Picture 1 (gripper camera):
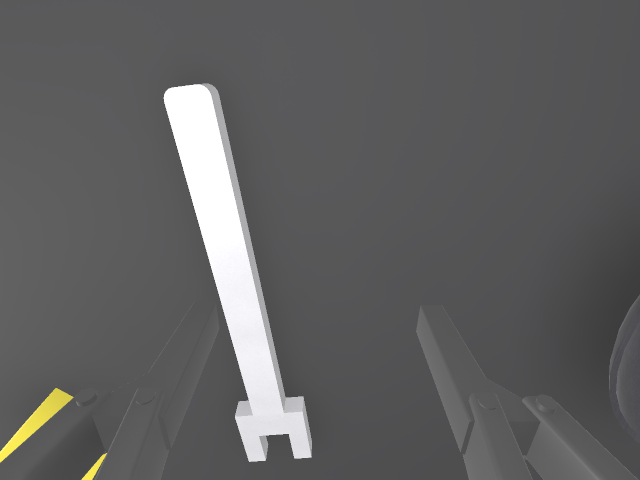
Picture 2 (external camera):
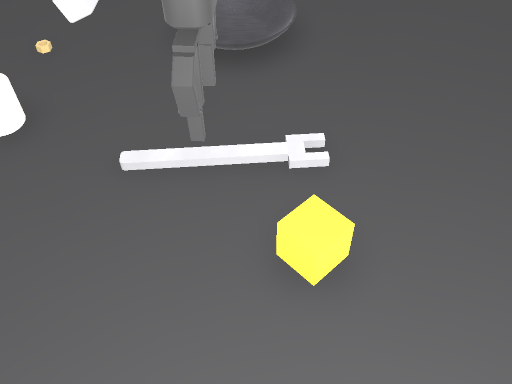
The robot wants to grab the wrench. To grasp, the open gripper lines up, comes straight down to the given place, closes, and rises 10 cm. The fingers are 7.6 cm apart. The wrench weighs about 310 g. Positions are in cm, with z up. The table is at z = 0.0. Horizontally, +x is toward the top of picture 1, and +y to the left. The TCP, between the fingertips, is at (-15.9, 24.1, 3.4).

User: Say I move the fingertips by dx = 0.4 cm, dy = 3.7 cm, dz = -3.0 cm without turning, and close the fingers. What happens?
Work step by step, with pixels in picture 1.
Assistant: Open fingertips: (152, 267) and (321, 270)
Their height above the table: 0.4 cm
Way in: clear.
The fingers overlap it by 0.6 cm from their tips.
Width at the pads: 1.8 cm
Once gripped, the pads press on it about 5° from head-on.
Weight: about 310 g
Center of mass: (250, 330), 3.5 cm horizontally from the middle of where it's gripped
The pads can hold that.
Answer: It's held firmly, and lifts cleanly.

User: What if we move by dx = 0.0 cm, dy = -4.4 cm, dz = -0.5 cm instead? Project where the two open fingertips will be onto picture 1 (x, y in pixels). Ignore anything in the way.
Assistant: (332, 307) and (526, 310)

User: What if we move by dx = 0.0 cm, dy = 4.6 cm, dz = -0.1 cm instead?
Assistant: (97, 314) and (296, 317)

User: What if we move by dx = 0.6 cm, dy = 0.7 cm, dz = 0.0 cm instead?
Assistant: (196, 301) and (400, 304)
